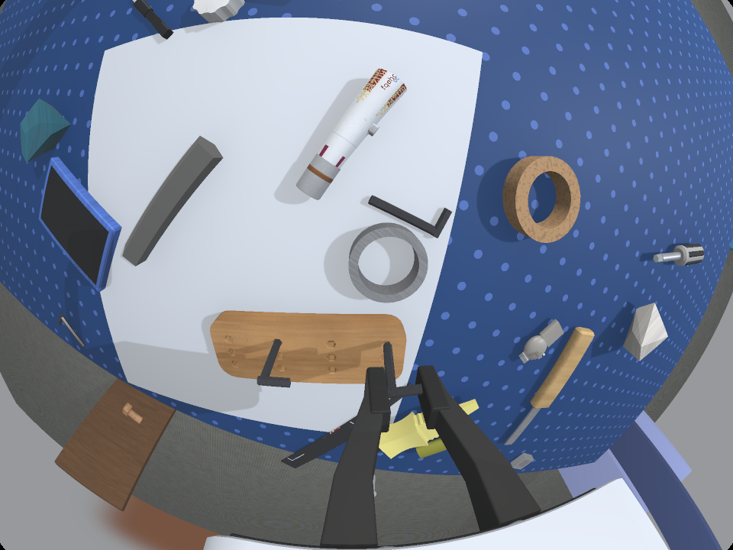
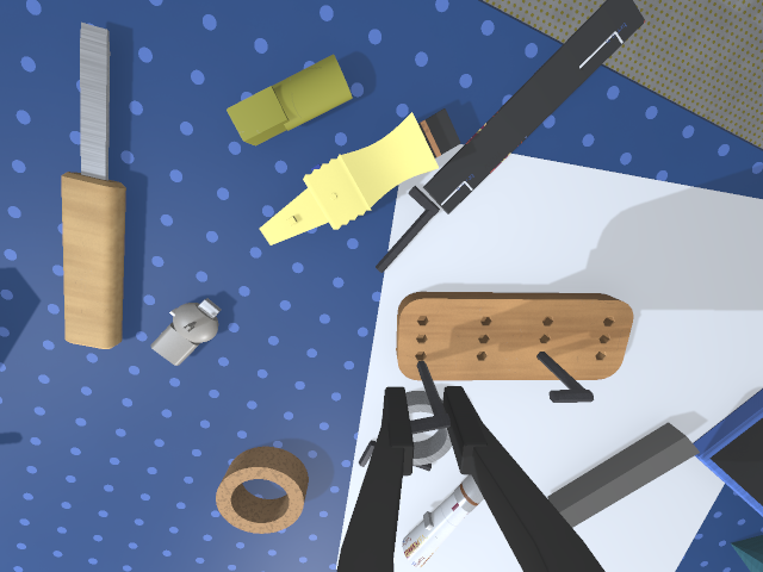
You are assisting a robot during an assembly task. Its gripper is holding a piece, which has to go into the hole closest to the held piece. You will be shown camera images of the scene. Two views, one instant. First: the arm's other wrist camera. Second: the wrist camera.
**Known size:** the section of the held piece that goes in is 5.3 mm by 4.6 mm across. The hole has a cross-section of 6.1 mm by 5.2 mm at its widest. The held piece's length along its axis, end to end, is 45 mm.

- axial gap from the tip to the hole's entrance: 4.0 mm
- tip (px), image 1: (387, 345)
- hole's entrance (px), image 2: (421, 356)
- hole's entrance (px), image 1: (385, 344)

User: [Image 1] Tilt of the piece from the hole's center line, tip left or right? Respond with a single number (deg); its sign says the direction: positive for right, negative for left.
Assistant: +3

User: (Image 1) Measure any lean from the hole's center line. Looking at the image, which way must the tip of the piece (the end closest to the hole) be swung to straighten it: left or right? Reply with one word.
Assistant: left
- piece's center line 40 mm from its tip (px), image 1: (391, 389)
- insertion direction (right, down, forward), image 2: [-0.04, -0.27, 0.96]
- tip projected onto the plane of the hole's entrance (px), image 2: (420, 360)

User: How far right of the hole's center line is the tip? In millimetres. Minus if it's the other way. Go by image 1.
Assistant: +0.9

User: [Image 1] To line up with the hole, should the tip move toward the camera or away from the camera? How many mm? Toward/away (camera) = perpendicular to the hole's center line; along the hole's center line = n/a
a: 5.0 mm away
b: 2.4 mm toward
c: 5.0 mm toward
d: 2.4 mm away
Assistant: d

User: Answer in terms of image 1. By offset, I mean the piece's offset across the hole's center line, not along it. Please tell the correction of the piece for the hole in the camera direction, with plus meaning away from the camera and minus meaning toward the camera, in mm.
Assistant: +2.4 mm
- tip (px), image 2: (421, 364)
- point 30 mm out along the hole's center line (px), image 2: (431, 389)
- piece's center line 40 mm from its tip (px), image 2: (441, 417)
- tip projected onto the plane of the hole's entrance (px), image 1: (386, 341)

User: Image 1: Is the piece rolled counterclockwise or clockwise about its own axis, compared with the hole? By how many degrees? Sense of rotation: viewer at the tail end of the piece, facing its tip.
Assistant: Can't tell exactly from this view: somewhere between 5° counterclockwise and 38° counterclockwise. A closer look or another angle would help.

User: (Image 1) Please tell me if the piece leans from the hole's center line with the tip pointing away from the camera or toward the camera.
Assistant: away

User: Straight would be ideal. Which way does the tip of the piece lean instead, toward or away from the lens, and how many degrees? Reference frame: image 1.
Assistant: Away from the lens, 3°
